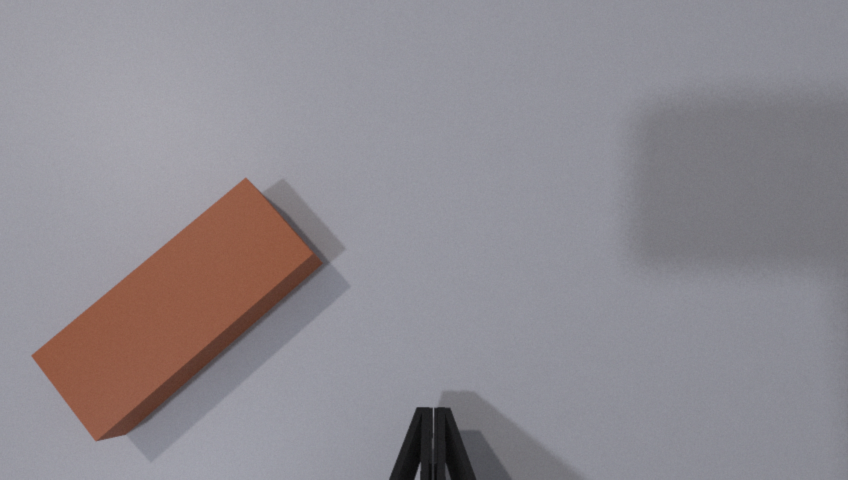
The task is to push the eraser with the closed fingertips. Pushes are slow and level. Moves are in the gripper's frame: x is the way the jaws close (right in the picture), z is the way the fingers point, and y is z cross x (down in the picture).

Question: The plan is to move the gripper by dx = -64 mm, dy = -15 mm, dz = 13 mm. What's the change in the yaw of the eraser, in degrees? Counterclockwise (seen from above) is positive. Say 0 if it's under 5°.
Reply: -31
